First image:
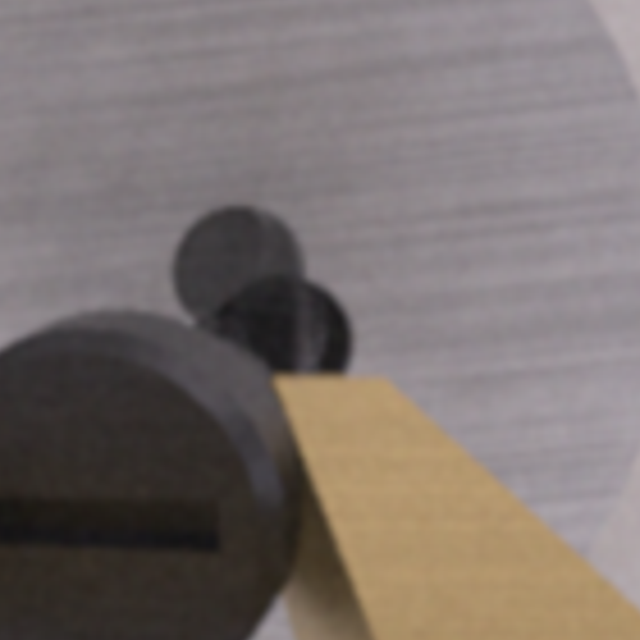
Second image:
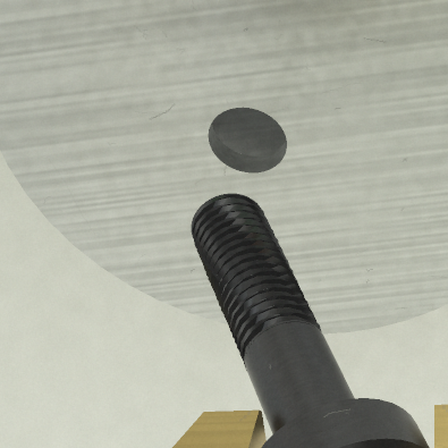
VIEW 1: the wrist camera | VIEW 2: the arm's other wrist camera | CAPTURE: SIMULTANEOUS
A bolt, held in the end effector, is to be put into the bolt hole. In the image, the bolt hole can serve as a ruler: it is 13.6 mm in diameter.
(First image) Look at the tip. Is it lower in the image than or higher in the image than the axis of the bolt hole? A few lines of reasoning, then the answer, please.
Tip at [288, 339], bolt hole at [239, 272]
Gap along the axis ≈ 25.6 mm
Pushed straight in, it lands at [239, 301]
Its miss has a component of 29.6 px toward the bottom of the picture
Scale that way ≈ 9.9 px/mm
Offset = 29.6 / 9.9 = 3.0 mm
Final answer: Lower

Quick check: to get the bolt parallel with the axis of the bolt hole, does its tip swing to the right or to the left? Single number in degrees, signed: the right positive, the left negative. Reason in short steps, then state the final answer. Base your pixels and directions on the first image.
Tip at [288, 339]
50 mm back along its center line: [139, 476]
If it were straight, that would be at [445, 458]
The difference has a component of 294.4 px to the left
At about 15.92 px/mm, that's 294.4 / 15.92 = 18.5 mm
Its back end leans asin(18.5 / 50) = 22° that way, so its tip points to the right
Final answer: -22

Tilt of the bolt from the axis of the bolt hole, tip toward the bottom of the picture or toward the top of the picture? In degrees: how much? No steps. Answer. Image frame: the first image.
Up, 2 degrees
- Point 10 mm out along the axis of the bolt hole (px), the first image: [256, 284]
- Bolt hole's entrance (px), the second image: [247, 141]
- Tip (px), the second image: [227, 223]
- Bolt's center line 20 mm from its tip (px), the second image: [262, 302]
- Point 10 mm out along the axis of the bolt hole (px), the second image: [241, 177]
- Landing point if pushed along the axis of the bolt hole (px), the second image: [244, 126]
